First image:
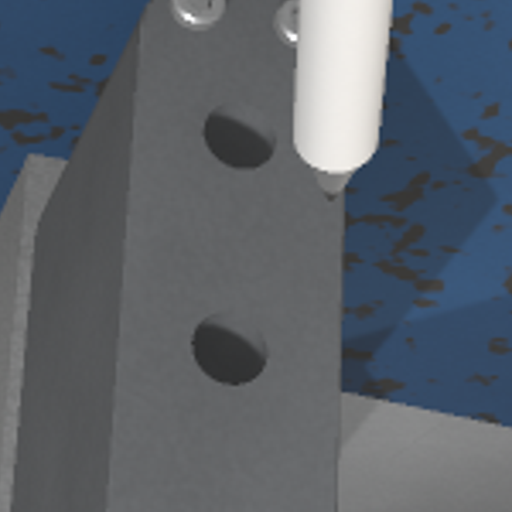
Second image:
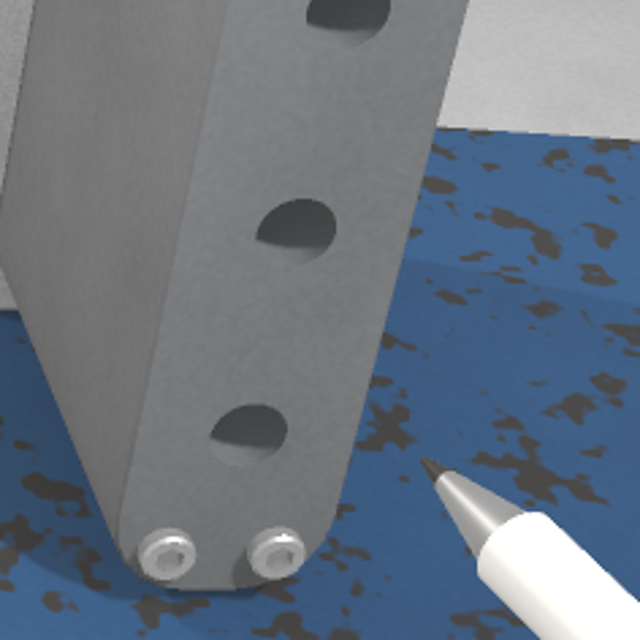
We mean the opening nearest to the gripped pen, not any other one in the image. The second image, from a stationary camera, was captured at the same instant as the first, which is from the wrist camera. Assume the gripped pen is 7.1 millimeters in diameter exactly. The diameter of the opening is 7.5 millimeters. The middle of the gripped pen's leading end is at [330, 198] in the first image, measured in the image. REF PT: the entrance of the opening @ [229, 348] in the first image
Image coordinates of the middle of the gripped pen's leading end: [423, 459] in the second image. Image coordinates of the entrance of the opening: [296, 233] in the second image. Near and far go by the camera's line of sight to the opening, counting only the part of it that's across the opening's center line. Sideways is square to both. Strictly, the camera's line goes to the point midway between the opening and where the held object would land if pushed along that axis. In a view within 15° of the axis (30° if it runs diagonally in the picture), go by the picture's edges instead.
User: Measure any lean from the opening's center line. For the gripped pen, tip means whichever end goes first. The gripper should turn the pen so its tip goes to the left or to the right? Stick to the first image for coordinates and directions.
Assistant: So the tip goes to the left.

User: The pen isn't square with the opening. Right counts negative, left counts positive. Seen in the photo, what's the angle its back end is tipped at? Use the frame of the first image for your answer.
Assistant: 16°

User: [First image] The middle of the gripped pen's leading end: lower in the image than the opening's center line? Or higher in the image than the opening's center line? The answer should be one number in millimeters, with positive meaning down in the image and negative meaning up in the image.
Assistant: -1
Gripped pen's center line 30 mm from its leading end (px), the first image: [344, 19]
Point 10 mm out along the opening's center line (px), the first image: [259, 305]
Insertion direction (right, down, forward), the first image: [-0.28, 0.49, 0.83]
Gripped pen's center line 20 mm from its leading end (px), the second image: [589, 621]
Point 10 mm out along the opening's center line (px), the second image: [334, 297]
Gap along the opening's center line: 31 mm
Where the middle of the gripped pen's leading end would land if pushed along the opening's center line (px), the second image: [294, 238]
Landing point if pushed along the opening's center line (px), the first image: [230, 343]
